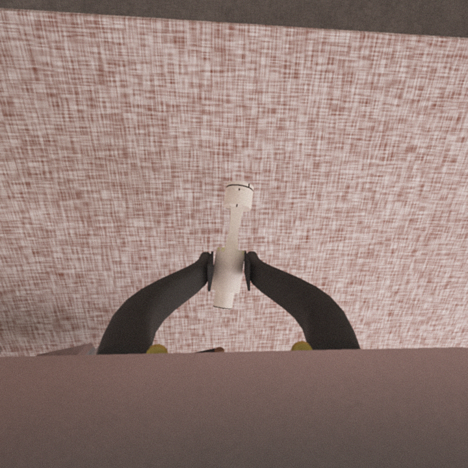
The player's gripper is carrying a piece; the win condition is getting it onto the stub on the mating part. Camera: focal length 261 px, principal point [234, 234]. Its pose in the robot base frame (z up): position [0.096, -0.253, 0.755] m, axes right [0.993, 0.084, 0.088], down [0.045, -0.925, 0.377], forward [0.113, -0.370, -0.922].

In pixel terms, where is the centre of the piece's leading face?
[222, 308]
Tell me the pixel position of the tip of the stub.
[219, 349]
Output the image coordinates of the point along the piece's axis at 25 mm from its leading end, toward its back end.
[227, 270]
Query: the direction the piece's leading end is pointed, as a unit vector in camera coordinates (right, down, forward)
[-0.14, 0.98, -0.17]
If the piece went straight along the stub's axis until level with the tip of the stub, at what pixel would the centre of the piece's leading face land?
[223, 351]
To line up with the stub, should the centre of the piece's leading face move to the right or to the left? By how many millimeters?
left, 3 mm
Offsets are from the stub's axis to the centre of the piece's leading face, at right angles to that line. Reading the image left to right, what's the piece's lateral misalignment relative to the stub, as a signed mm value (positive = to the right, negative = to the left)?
+3 mm
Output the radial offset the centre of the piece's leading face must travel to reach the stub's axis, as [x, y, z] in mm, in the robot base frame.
[-2.5, -0.8, -2.4]
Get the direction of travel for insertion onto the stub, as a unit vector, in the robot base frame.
[0.07, -0.97, 0.24]
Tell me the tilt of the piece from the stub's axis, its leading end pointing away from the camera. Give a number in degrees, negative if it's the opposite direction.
-18
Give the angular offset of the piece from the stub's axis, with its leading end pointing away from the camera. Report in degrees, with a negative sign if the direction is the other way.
-18
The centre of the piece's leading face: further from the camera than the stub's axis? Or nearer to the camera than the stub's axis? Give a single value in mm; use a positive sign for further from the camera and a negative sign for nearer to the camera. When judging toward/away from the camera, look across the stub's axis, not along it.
-2
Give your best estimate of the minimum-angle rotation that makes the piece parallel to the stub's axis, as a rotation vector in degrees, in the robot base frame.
[17, 4, 10]
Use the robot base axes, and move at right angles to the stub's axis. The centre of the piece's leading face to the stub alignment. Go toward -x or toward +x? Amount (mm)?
-x, 2 mm
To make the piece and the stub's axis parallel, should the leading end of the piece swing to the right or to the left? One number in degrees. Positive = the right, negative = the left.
10
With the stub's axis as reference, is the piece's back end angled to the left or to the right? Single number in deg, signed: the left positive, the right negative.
-10
